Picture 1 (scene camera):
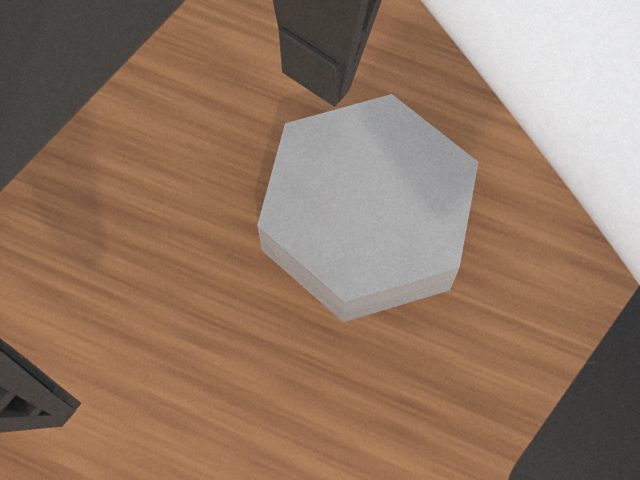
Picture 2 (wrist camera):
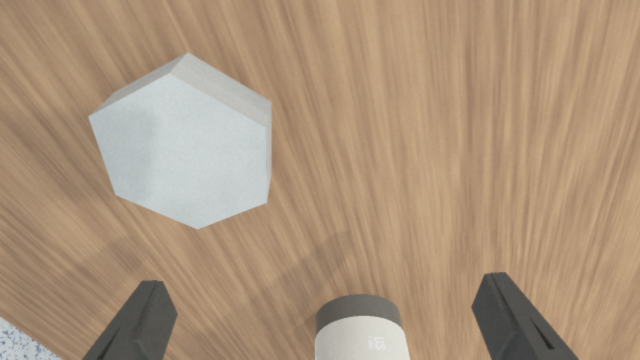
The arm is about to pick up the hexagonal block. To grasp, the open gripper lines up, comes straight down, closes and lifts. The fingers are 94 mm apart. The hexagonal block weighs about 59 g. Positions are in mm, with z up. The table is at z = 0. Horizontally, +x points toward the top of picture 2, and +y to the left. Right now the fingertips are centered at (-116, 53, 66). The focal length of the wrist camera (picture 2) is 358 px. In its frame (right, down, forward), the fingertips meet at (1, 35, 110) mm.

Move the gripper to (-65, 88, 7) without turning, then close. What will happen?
It slips out as the fingers close.

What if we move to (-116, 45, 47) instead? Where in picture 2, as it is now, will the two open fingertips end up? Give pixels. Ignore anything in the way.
(211, 250) and (480, 244)

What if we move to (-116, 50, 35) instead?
(207, 226) and (457, 221)
